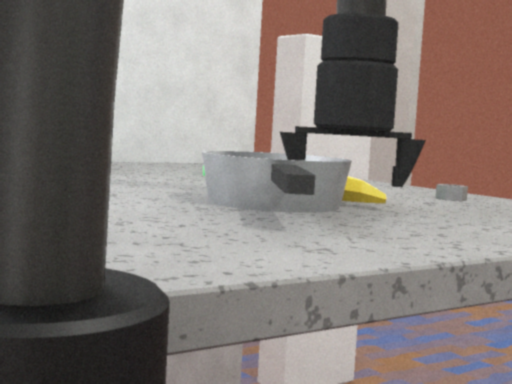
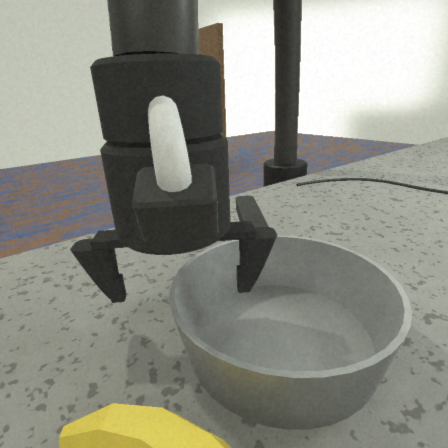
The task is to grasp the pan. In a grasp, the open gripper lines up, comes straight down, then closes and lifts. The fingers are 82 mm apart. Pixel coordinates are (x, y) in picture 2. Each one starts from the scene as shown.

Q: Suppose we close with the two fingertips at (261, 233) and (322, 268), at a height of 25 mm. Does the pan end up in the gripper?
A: No.

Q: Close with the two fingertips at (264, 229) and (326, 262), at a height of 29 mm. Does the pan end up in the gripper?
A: No
